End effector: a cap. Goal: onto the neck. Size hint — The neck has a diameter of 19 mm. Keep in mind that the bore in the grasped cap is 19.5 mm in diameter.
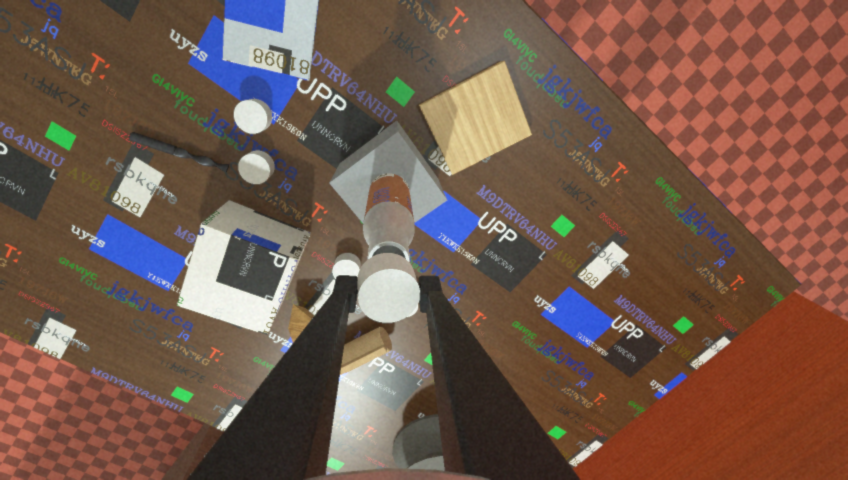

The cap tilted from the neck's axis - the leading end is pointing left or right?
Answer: left

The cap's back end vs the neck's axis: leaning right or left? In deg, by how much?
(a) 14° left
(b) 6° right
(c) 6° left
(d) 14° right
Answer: b

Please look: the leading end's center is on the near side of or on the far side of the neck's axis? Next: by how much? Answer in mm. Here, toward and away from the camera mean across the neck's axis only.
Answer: far side, 1.3 mm

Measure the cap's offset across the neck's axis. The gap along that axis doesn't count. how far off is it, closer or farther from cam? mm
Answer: farther, 1.3 mm

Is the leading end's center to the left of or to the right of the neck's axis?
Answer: left

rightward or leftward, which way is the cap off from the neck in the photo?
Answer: leftward
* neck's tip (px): (388, 261)
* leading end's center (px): (386, 278)
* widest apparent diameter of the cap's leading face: 57 px
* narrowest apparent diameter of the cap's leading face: 50 px
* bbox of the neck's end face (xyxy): [367, 241, 409, 279]
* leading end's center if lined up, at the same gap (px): (388, 275)
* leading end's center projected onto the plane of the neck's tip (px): (386, 263)
